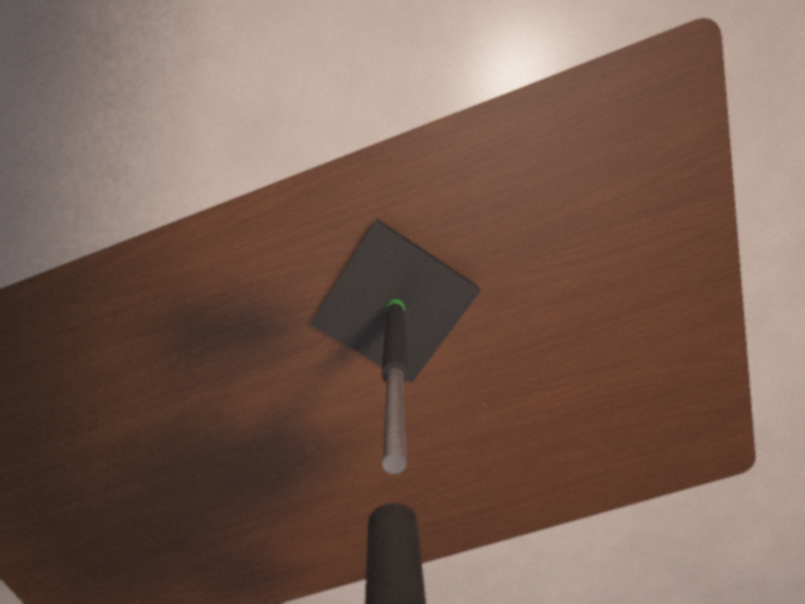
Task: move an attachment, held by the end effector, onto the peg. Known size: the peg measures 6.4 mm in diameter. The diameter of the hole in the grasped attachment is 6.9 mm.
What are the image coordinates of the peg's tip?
(394,463)
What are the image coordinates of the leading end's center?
(392,521)
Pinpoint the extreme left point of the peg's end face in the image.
(382,463)
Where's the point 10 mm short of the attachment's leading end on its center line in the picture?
(394,564)
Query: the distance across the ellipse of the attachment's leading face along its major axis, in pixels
50
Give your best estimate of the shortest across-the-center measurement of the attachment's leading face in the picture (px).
39
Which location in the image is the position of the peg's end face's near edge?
(394,453)
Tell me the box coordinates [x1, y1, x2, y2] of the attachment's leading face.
[367, 501, 417, 540]
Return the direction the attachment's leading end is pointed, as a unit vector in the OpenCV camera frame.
[-0.05, -0.30, 0.95]
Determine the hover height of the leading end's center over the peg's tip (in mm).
16
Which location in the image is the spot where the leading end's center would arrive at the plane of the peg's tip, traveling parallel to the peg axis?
(393,469)
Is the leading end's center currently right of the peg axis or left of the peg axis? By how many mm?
0 mm
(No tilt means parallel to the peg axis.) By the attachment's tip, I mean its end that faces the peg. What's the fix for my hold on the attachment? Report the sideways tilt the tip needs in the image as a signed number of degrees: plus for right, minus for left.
2°
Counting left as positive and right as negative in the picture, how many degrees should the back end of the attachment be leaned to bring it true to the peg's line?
2°
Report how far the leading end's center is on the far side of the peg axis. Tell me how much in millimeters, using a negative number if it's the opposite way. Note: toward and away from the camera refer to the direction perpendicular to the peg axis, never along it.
+2
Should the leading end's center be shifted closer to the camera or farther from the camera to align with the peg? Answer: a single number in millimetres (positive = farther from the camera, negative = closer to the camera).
-2
